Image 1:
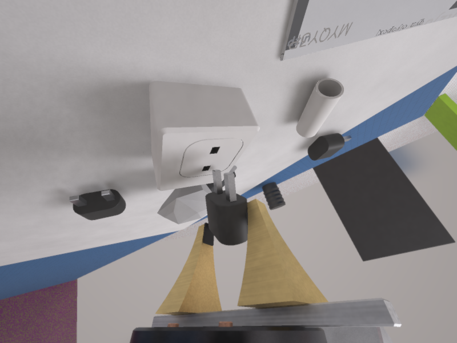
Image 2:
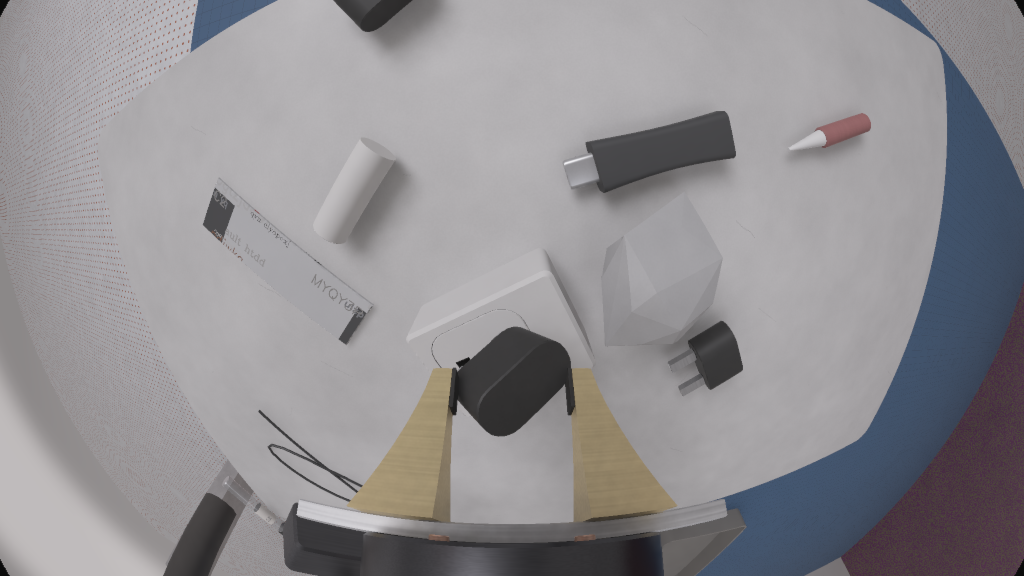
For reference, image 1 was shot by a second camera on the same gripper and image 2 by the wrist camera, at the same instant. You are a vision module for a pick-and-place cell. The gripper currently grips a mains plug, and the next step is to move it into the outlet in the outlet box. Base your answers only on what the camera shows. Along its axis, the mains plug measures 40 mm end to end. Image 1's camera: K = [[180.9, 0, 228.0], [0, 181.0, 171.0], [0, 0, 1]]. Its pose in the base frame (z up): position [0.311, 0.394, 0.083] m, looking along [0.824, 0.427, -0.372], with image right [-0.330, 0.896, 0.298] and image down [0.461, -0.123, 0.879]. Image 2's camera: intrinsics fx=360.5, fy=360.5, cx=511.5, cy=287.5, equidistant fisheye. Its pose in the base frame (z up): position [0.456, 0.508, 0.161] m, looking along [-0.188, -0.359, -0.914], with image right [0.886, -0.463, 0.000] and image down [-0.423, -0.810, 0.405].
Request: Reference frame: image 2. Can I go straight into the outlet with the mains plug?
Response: Not yet. Swing the mains plug's tail end 25 degrees to the left and 21 degrees away from the viewer, pivoting on its leading end. Turn it 4 degrees clockwise, as seen from its tail end. Shift the mains plug 3 mm to the right and 5 mm away from the viewer. Then slide it straight in.
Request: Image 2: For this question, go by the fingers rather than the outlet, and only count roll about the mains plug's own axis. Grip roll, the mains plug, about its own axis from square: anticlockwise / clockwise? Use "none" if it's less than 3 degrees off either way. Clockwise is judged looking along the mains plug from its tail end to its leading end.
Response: anticlockwise
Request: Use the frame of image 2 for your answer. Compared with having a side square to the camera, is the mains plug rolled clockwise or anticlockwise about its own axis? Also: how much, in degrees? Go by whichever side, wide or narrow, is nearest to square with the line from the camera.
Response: 14 degrees clockwise
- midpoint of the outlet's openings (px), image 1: x=210, y=160
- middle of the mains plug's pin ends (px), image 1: x=221, y=171
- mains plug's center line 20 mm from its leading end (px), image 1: x=225, y=202
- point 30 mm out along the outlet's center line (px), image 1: x=223, y=205
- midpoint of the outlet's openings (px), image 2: x=486, y=354
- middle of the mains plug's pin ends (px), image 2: x=478, y=356
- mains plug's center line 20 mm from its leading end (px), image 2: x=500, y=371
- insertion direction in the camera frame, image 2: [0.00, -0.41, 0.91]
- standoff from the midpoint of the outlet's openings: 9 mm
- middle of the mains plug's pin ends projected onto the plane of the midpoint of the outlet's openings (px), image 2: x=480, y=344
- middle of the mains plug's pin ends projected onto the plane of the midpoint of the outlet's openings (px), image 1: x=218, y=159
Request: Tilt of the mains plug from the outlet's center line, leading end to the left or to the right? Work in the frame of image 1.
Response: right
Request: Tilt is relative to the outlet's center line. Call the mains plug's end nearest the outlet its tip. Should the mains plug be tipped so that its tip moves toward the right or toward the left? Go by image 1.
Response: Its tip should move toward the left.
